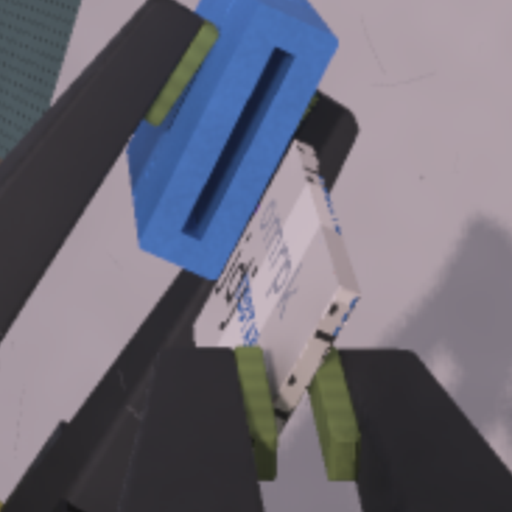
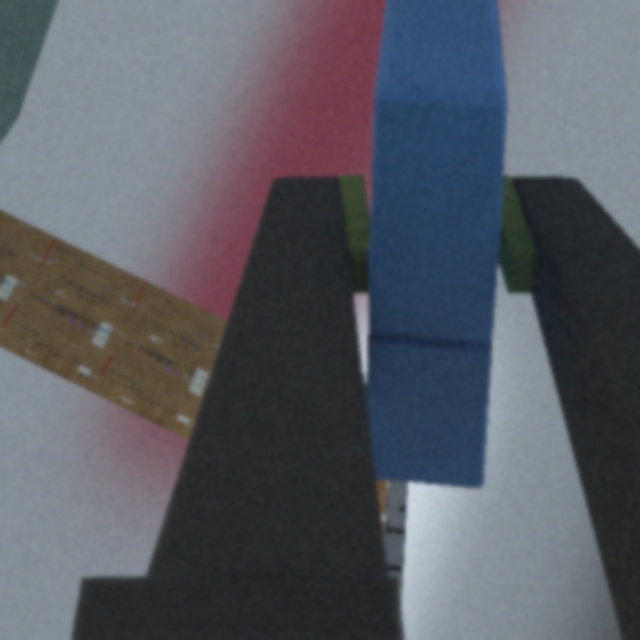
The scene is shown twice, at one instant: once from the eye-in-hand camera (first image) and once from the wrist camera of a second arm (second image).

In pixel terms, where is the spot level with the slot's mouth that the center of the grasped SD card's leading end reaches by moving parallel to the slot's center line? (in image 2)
[400, 396]
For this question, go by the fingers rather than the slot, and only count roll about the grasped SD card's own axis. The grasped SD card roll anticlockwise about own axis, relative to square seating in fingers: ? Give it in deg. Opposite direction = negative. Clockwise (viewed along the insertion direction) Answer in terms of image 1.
-25
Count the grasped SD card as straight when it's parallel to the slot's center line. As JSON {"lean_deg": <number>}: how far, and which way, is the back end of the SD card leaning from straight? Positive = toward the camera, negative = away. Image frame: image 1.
{"lean_deg": -4}
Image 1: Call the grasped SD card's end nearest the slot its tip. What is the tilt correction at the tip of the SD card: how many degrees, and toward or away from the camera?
4° away from the camera
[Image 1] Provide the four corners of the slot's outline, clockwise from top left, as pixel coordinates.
[274, 46], [295, 55], [201, 241], [180, 232]
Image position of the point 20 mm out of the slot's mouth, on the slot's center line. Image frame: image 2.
[419, 529]
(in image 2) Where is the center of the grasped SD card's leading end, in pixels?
[395, 524]
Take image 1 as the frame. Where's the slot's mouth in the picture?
[237, 145]
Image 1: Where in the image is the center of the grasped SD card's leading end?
[251, 238]
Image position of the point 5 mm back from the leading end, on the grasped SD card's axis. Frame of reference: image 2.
[393, 568]
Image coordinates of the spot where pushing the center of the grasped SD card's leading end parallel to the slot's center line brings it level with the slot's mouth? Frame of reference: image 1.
[236, 191]
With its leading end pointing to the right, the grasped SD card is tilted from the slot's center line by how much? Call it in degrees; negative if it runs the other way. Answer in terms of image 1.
3
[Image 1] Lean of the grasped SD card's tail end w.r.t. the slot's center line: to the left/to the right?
Left
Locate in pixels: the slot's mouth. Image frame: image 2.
[426, 364]
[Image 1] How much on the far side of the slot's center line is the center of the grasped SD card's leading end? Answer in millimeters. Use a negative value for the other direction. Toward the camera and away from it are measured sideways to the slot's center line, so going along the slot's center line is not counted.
5.3
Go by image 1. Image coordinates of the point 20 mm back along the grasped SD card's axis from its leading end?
[270, 333]
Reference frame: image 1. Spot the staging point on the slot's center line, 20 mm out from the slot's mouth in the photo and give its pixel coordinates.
[259, 204]
